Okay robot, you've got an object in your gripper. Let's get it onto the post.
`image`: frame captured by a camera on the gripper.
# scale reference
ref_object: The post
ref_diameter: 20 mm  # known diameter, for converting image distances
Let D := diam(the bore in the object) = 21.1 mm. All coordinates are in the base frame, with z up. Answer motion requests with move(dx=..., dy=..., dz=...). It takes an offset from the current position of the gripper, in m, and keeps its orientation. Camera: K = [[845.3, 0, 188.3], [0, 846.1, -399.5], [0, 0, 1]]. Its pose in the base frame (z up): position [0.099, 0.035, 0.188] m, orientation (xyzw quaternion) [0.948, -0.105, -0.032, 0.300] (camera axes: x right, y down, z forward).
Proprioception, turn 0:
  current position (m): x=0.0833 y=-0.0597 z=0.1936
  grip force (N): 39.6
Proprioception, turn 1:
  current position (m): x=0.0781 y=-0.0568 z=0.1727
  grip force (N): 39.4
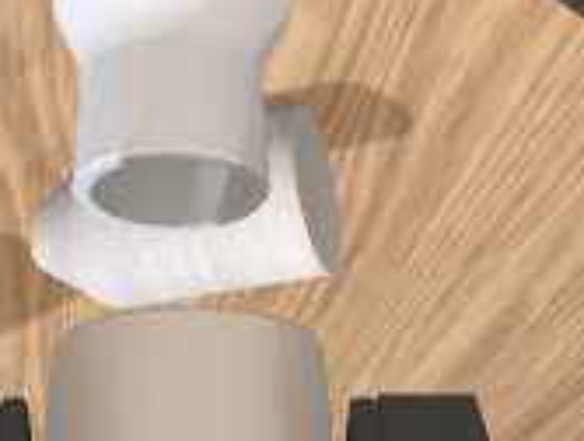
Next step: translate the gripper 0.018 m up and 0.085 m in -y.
move(dx=0.0000, dy=-0.0850, dz=0.0180)
